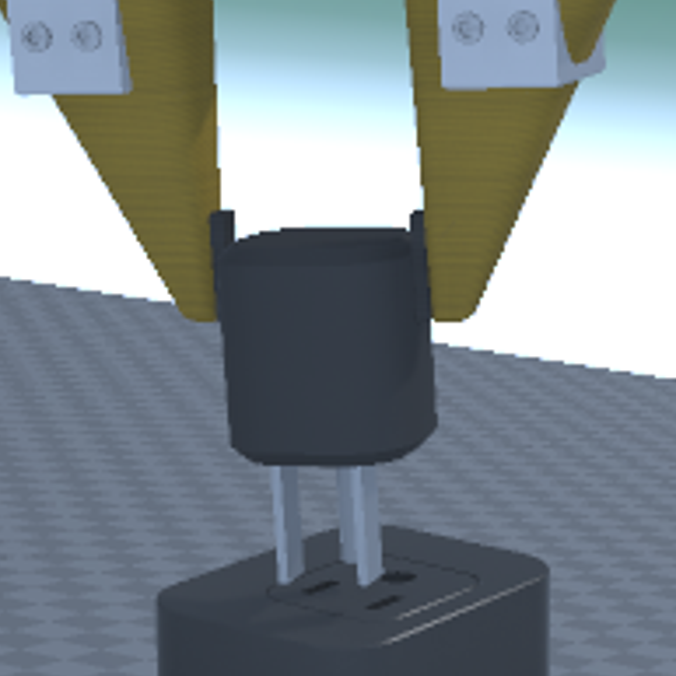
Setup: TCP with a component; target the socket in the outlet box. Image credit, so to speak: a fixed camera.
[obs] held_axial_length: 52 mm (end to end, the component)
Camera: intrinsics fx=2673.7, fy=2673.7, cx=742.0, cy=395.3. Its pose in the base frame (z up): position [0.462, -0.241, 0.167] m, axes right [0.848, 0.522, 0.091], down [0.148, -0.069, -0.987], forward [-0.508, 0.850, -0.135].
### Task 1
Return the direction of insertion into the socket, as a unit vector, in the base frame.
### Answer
[0.00, 0.12, -0.99]
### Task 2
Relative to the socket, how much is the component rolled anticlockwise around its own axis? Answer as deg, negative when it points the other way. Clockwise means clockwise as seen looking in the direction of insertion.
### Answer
+19
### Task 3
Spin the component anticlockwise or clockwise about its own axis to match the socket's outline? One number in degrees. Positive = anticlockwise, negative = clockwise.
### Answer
-19
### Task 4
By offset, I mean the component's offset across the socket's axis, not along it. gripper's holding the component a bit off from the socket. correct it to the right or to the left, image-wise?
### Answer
to the right
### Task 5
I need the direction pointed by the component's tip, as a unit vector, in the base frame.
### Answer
[0.07, 0.12, -0.99]
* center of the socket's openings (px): (373, 586)
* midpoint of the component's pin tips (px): (343, 571)
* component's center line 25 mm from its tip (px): (332, 411)
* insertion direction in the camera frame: [-0.02, 0.97, 0.24]
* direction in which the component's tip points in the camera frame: [0.04, 0.98, 0.20]
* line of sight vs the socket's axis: 72°
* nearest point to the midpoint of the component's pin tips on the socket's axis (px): (373, 560)
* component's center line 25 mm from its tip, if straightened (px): (341, 412)
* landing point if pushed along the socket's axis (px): (344, 597)
